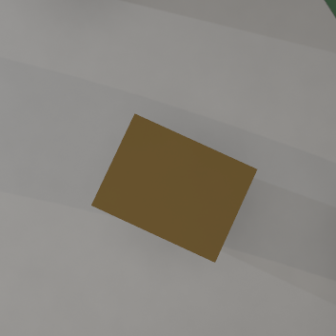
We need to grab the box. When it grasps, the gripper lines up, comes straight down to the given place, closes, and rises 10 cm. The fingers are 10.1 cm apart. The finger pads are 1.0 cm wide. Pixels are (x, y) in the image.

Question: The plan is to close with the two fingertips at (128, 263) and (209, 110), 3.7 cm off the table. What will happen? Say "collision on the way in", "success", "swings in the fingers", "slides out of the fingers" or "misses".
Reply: success
